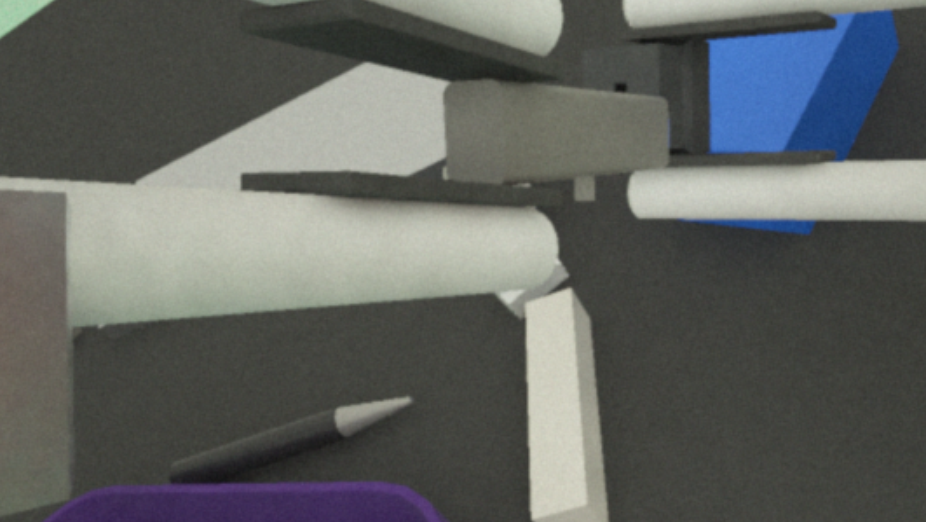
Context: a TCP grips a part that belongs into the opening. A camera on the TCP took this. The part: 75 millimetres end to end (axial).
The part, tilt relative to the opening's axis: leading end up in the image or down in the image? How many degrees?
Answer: 0.9 degrees down
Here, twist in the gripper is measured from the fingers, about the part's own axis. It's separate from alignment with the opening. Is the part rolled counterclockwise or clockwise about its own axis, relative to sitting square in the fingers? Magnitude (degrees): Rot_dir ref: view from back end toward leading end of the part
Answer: 0.7 degrees counterclockwise
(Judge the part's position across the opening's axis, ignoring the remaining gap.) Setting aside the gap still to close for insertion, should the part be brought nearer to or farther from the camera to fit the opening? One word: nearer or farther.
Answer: farther
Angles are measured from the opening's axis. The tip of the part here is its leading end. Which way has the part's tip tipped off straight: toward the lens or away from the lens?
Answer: Away from the lens, by 6.0°.
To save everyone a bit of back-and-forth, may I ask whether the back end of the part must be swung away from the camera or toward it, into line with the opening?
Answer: Away
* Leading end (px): (665, 133)
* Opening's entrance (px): (620, 98)
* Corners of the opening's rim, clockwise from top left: (614, 83), (626, 82), (627, 114), (615, 115)
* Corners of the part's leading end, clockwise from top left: (659, 119), (669, 118), (670, 147), (660, 147)
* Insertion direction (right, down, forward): [0.51, -0.15, 0.85]
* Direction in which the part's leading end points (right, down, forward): [0.41, -0.15, 0.90]
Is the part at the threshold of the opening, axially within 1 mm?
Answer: Yes
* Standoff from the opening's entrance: 0.7 mm
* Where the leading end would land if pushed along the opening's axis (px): (666, 133)
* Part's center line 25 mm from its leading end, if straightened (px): (605, 135)
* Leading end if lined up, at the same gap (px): (619, 98)
